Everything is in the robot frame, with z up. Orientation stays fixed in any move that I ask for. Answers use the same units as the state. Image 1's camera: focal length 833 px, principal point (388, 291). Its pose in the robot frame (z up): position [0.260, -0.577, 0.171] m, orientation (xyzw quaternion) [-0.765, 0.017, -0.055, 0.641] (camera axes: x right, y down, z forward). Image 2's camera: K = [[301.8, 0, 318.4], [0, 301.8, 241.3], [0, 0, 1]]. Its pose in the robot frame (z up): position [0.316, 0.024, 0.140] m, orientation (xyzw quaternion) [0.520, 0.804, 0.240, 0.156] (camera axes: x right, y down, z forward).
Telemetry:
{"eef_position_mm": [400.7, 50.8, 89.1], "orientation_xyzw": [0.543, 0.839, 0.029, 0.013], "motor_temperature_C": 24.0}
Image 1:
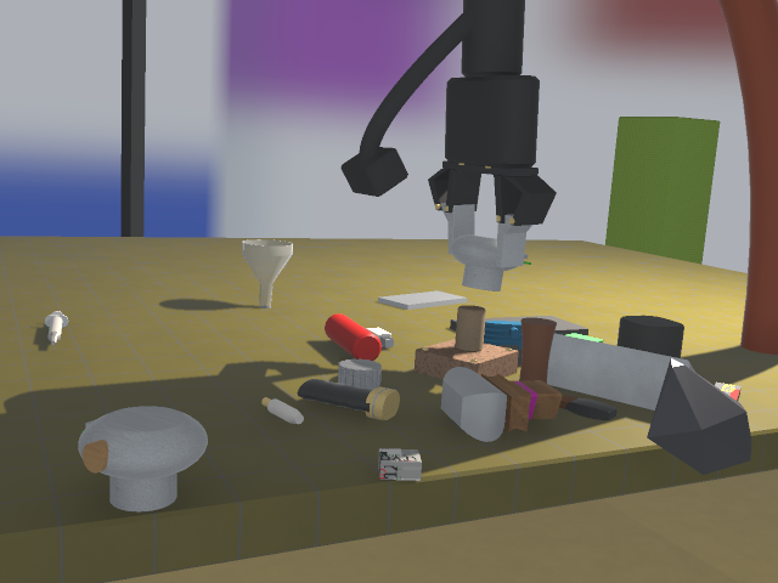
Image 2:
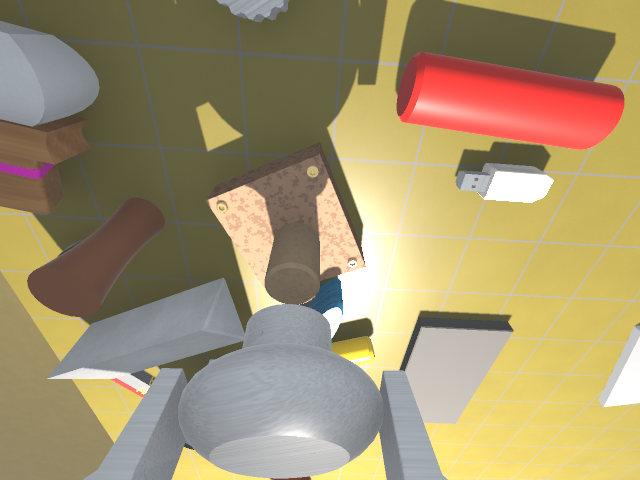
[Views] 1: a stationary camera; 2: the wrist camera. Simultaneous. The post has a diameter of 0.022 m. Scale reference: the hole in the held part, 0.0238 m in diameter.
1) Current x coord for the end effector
400.7 mm
